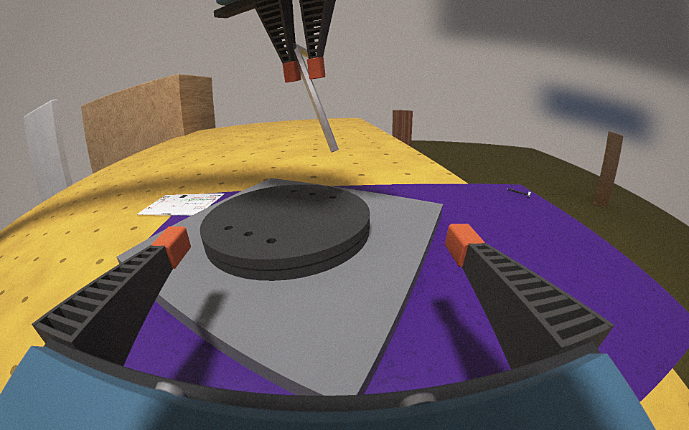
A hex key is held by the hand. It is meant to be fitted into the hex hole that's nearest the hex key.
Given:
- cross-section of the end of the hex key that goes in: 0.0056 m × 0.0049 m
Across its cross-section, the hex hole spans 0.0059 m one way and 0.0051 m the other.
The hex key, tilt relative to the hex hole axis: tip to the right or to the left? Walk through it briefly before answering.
Tip at (335, 151)
50 mm back along its center line: (308, 82)
If it were straight, that would be at (333, 74)
The difference has a component of 26.0 px to the left
At about 1.58 px/mm, that's 26.0 / 1.58 = 16.5 mm
Its rear end leans asin(16.5 / 50) = 19° that way, so its tip points to the right
So: Right

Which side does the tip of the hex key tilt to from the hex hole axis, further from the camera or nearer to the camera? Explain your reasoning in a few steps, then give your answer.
If it were straight, the hex key would be seen about 79° from end-on
It's seen about 91° from end-on
Its rear end leans 91 - 79 = 12° further from the camera, so its tip points nearer to the camera
So: Nearer

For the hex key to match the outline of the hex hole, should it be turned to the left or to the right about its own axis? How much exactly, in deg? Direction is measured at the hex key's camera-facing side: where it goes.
Unclear from this view: probably between 48° left and 6° right. A closer look or another angle would help.

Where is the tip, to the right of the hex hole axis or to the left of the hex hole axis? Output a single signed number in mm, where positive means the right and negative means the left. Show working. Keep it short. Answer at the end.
Tip at (335, 151), hex hole at (333, 197)
Gap along the axis ≈ 32.7 mm
Pushed straight in, it lands at (336, 197)
Its miss has a component of 3.2 px to the right
Scale that way ≈ 1.45 px/mm
Offset = 3.2 / 1.45 = 2.2 mm
So: +2.2
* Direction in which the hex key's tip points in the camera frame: [0.35, 0.91, 0.24]
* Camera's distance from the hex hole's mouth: 19.1 cm
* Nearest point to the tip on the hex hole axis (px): (331, 150)
